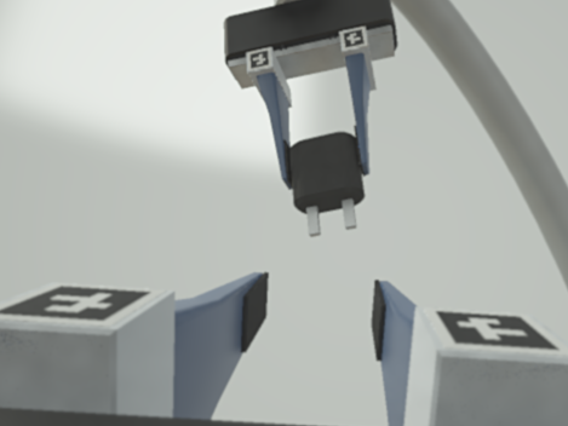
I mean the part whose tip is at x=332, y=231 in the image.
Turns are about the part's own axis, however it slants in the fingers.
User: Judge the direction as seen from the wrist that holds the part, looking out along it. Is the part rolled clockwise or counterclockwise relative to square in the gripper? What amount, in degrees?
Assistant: Clockwise, 3°
